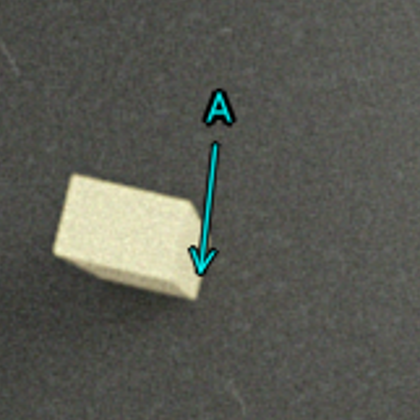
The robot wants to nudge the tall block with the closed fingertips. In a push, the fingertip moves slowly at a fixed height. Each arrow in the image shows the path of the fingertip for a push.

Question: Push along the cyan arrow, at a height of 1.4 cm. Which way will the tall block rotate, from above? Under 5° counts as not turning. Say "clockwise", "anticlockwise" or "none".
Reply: clockwise
